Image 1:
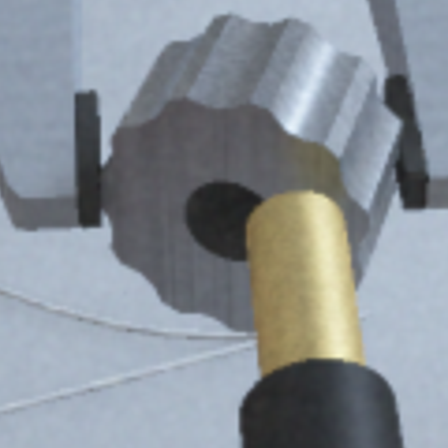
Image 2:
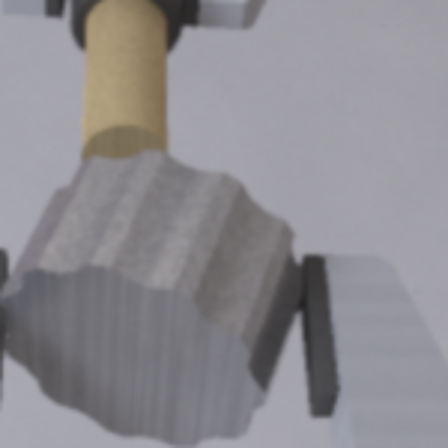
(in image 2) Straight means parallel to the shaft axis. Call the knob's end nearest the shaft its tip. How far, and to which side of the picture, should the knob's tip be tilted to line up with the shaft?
19° to the left
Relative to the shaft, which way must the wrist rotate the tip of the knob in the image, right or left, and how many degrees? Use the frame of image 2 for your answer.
Left, 19 degrees
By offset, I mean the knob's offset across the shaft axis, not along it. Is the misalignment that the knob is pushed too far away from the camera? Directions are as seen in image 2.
Yes
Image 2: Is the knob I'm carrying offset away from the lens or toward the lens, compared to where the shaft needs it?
It's offset away from the lens.
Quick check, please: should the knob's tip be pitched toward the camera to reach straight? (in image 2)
No
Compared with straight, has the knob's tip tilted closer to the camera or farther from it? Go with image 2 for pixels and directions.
Closer to the camera.
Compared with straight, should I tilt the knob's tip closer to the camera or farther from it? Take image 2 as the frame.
Farther from the camera.
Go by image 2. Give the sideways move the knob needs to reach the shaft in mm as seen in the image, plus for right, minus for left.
-4.9 mm
